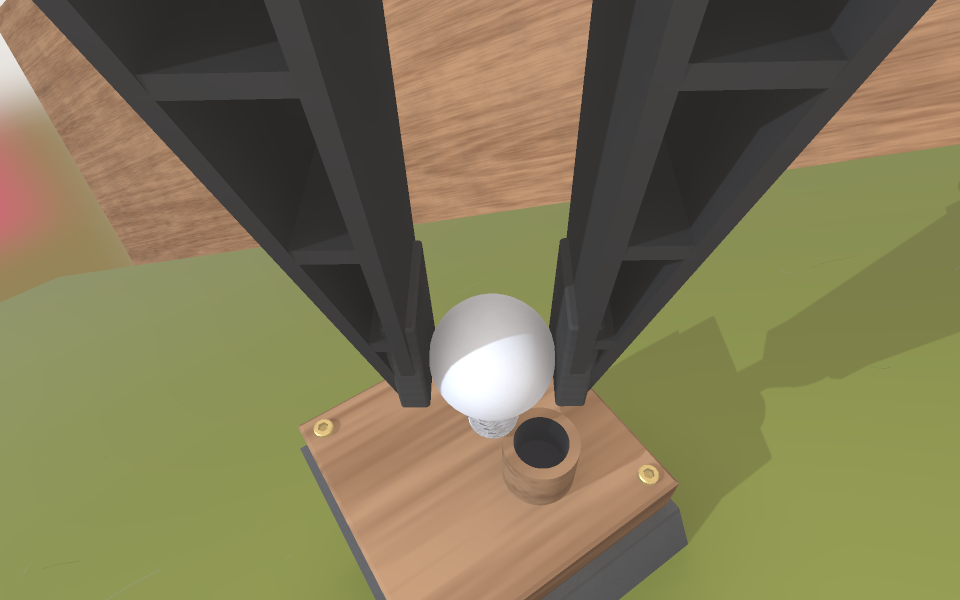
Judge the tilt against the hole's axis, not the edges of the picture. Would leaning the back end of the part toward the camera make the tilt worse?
Yes

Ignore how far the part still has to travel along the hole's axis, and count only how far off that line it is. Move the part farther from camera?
No

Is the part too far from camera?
Yes

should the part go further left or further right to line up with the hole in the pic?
further right

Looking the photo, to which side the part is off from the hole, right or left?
Left

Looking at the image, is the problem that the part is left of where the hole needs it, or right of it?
It's left of it.
